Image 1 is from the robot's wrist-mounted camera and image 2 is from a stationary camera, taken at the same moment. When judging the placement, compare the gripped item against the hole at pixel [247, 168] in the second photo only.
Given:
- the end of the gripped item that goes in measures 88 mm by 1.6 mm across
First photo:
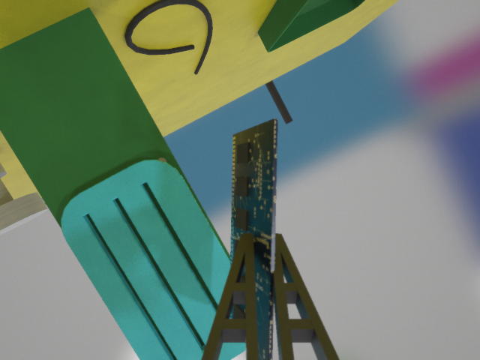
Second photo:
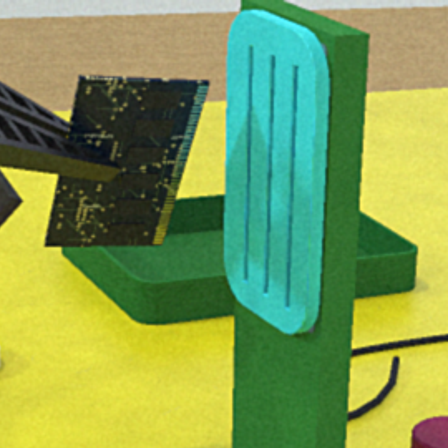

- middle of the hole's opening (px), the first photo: [188, 260]
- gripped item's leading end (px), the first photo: [232, 227]
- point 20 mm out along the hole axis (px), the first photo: [188, 273]
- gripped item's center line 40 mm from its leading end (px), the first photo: [264, 243]
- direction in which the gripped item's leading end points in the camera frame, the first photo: [-0.32, -0.01, 0.95]
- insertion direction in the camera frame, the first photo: [-0.15, -0.04, 0.99]
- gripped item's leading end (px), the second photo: [184, 167]
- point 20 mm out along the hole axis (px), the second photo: [199, 173]
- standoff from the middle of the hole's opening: 0.0121 m
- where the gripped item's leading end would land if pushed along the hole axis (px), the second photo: [212, 164]
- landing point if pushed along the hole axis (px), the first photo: [229, 223]

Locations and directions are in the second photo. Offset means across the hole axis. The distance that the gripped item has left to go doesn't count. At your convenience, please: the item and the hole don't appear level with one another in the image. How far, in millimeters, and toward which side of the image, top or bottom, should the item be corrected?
Toward the bottom, 2.6 mm

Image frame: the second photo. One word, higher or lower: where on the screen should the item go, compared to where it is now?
lower

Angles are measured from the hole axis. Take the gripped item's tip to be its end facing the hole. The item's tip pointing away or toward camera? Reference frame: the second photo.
toward

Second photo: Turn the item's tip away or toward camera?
away

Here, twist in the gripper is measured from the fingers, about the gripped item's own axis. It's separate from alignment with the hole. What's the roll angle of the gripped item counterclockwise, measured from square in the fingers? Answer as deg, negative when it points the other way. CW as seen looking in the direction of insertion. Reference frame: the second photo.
-1

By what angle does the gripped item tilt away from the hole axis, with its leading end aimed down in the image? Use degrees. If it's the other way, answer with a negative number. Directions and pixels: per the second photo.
6

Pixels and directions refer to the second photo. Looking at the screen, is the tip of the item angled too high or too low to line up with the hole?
Too low

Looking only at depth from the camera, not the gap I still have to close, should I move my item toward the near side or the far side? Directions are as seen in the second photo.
Toward the near side.

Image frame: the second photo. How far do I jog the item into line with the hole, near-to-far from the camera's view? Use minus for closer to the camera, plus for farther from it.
-27.6 mm

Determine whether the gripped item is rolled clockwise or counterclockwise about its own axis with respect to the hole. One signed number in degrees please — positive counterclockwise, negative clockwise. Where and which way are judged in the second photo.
-31

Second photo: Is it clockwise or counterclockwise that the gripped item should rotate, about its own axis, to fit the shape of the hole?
counterclockwise
